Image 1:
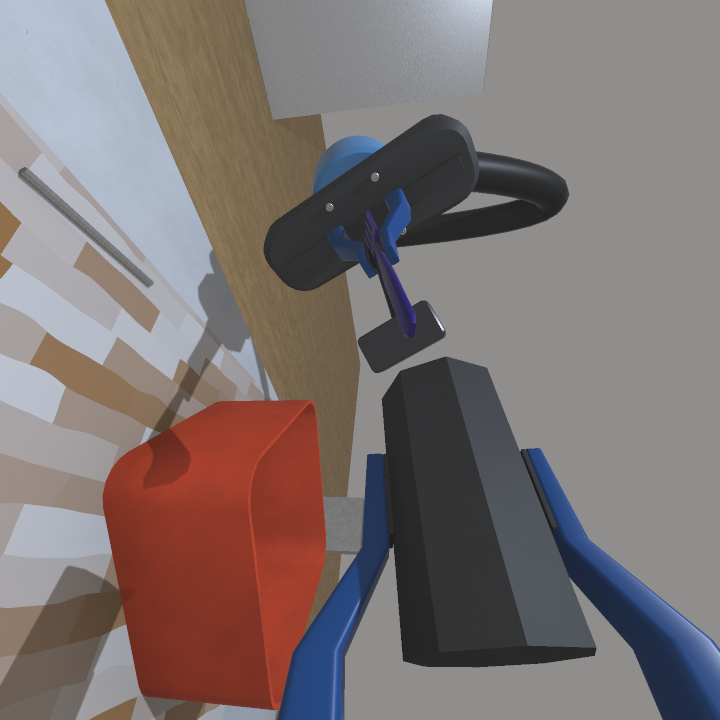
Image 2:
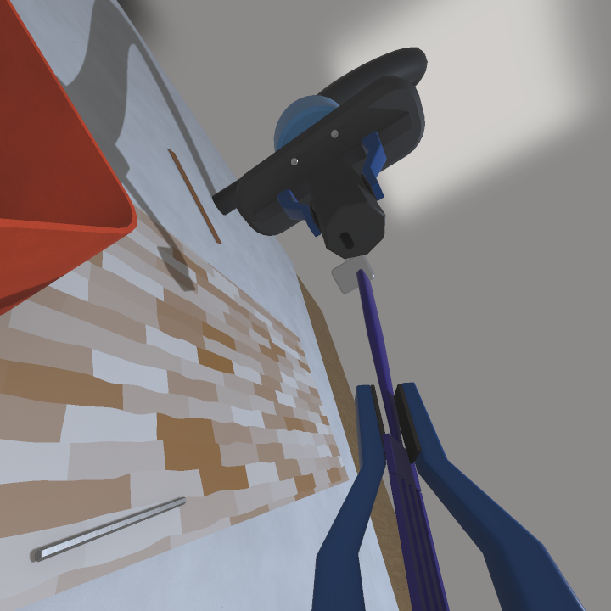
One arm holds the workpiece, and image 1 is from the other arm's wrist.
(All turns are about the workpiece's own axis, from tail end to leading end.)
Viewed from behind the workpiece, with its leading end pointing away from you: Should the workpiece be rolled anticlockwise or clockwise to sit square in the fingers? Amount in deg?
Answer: Clockwise, 32°

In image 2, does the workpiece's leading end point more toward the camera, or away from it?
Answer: Away

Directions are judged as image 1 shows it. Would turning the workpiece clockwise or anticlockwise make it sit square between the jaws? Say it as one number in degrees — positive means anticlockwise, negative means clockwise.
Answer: 32
